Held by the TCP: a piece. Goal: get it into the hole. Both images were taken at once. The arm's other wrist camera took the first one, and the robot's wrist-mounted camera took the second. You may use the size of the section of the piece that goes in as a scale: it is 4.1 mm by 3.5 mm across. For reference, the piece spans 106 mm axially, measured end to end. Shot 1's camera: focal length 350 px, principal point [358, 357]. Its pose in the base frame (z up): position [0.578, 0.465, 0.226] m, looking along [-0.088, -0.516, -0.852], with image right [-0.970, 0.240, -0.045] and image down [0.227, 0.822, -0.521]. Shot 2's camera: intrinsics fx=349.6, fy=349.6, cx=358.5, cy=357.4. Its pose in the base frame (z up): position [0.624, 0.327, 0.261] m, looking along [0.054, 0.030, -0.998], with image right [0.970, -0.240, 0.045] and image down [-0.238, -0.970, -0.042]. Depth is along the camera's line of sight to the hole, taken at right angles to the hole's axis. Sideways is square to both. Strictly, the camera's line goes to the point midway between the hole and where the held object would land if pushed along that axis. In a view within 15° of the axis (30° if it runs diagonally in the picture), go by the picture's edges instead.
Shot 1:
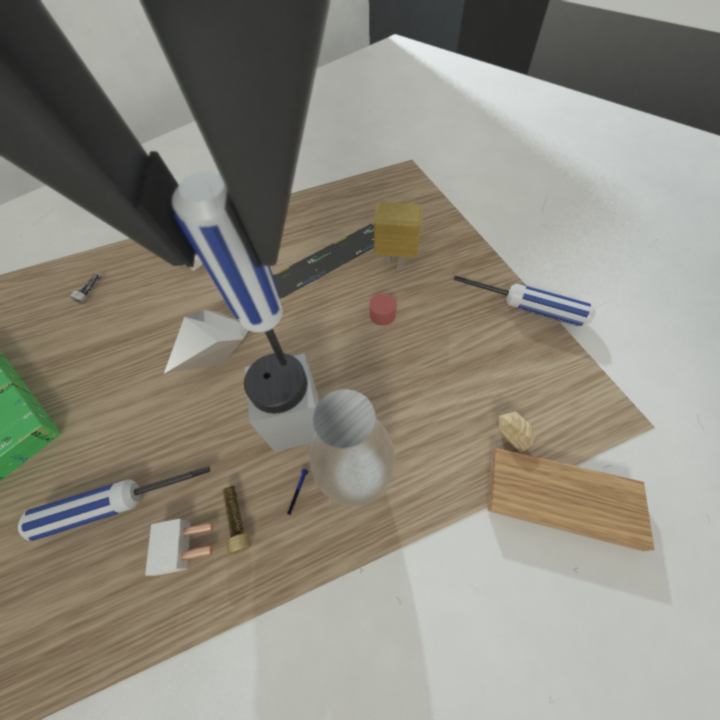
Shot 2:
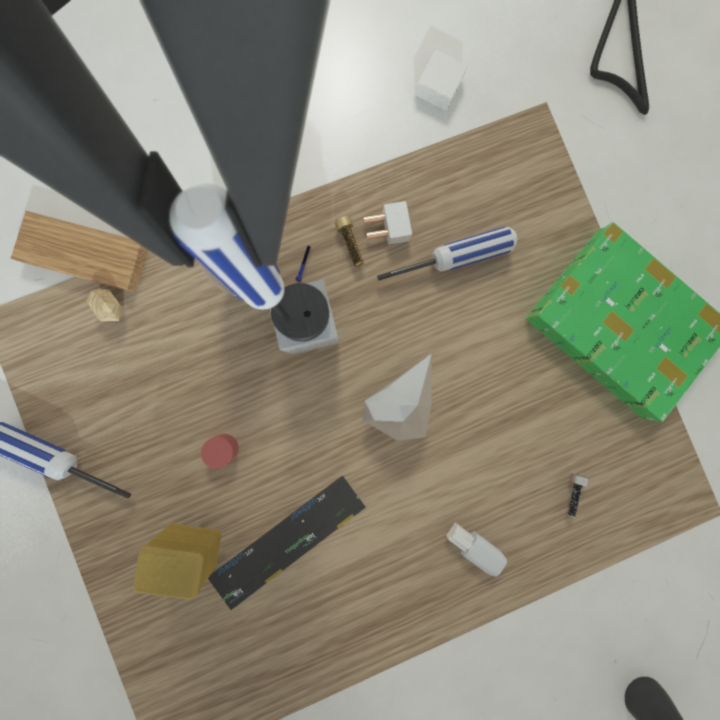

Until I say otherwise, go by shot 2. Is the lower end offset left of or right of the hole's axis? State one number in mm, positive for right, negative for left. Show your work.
Lower end at [286, 318], hole at [307, 313]
Gap along the axis ≈ 6.7 mm
Pushed straight in, it lands at [288, 320]
Its miss has a component of 18.5 px left
Scale that way ≈ 1.78 px/mm
Offset = 18.5 / 1.78 = 10.4 mm
So: -10.4
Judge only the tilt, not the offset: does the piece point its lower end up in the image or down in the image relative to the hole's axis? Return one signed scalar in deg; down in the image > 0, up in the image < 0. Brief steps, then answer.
Lower end at [286, 318]
50 mm back along its center line: [261, 286]
If it were straight, that would be at [266, 299]
The difference has a component of 12.6 px up in the image
At about 2.45 px/mm, that's 12.6 / 2.45 = 5.1 mm
Its upper end leans asin(5.1 / 50) = 6° that way, so its lower end points down in the image
So: 6
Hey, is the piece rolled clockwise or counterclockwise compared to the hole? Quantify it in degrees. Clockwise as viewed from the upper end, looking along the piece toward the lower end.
Can't tell exactly from this view: somewhere between 24° clockwise and 9° counterclockwise. I'd look again from closer, or from another side.
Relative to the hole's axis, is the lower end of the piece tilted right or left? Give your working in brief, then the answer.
Lower end at [286, 318]
50 mm back along its center line: [261, 286]
If it were straight, that would be at [266, 299]
The difference has a component of 5.6 px left
At about 2.5 px/mm, that's 5.6 / 2.5 = 2.2 mm
Its upper end leans asin(2.2 / 50) = 3° that way, so its lower end points right
So: right
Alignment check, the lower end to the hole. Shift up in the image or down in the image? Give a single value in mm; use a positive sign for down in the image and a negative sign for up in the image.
-3.7
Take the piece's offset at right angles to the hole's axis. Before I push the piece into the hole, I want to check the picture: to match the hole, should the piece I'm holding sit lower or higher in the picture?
higher
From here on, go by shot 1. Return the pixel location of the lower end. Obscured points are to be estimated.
[283, 362]
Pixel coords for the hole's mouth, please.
[266, 375]
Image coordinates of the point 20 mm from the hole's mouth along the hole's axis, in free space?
[255, 356]
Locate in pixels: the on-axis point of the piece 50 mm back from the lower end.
[259, 310]
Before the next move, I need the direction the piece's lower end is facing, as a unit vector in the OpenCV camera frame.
[0.00, 0.43, 0.90]
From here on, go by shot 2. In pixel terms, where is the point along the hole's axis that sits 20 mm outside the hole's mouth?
[303, 307]
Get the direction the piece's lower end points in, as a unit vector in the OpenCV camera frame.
[0.00, 0.14, 0.99]
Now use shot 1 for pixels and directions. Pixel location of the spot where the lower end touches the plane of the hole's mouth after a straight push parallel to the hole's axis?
[286, 369]
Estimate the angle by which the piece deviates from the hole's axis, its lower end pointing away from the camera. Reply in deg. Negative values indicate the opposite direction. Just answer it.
6
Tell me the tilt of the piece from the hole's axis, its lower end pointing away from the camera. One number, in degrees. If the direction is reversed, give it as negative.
6
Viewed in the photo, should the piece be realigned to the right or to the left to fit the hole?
Left
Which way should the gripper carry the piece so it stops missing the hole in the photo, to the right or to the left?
It should carry it to the left.
